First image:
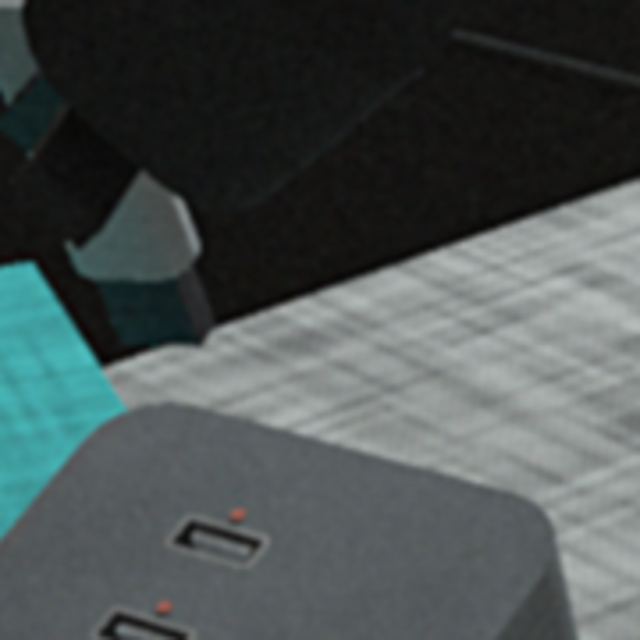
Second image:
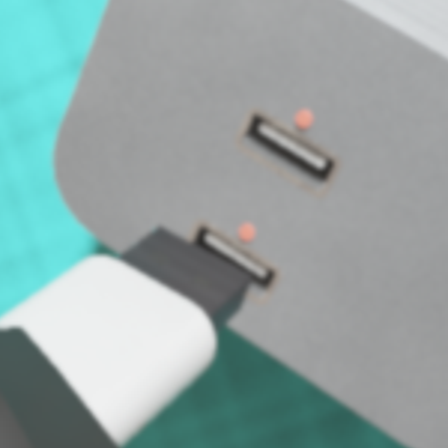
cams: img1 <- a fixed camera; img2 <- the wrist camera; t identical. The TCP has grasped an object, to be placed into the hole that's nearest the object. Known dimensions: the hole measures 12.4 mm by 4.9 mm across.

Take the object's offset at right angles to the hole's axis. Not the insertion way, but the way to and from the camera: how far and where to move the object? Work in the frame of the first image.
1.2 mm closer to the camera

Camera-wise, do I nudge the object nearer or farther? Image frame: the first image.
nearer

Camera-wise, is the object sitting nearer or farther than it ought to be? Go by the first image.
farther

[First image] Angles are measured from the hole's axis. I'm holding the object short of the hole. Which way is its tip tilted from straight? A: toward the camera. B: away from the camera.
A

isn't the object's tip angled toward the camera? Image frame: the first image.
yes

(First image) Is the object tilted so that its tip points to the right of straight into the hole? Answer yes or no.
yes

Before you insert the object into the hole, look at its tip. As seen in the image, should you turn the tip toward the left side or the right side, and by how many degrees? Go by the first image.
The left side, 3 degrees

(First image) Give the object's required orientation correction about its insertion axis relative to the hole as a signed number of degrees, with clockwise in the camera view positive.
9°

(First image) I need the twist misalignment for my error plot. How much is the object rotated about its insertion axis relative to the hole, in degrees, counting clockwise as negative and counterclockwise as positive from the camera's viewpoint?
9°

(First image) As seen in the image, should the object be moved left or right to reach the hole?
Left
